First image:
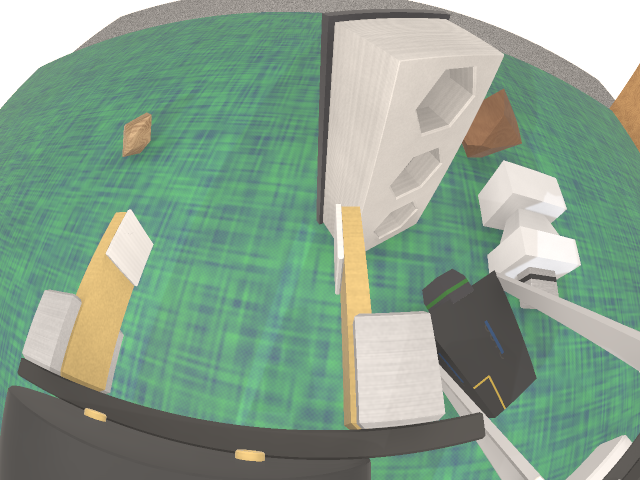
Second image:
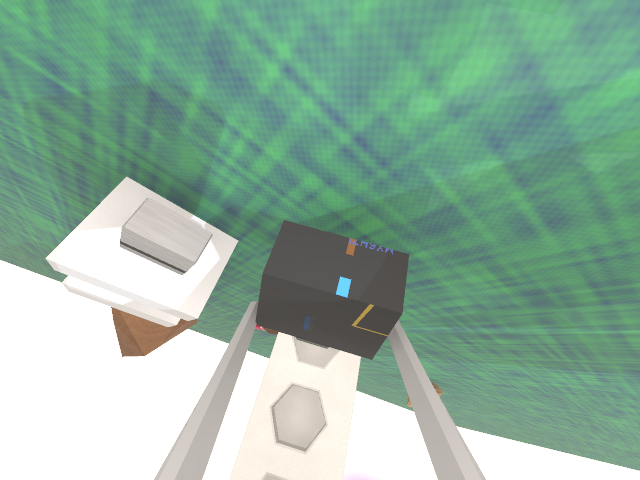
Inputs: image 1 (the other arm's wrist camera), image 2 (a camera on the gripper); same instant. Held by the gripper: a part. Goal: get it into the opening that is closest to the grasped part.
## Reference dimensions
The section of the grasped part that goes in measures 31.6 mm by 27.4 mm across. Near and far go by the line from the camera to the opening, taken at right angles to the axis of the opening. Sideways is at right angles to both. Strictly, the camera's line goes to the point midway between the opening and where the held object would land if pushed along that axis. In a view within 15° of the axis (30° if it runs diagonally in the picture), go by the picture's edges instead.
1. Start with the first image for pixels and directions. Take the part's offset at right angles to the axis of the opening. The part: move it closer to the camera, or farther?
Closer

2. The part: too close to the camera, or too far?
Too far

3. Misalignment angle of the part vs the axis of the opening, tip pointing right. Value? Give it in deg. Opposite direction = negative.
1

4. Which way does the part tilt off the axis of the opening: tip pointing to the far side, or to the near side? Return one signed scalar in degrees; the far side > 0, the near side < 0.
7

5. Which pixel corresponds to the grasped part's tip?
[438, 280]

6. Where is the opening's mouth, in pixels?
[396, 220]

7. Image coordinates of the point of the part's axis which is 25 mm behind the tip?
[461, 316]

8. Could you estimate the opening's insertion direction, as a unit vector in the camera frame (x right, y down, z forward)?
[-0.49, -0.78, 0.39]

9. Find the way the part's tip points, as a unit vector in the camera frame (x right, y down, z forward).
[-0.43, -0.77, 0.48]

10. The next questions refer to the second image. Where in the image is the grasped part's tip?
[318, 319]

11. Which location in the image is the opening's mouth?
[316, 340]

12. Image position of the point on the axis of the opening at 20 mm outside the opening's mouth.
[317, 333]

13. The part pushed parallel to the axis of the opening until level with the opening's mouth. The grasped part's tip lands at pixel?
[317, 337]

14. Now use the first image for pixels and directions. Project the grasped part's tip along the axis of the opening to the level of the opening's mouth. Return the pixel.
[395, 222]

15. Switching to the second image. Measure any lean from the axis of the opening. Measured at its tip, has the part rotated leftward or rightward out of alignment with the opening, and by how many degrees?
Leftward, 3°

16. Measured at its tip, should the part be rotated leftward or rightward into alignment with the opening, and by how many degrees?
Rightward, 3°
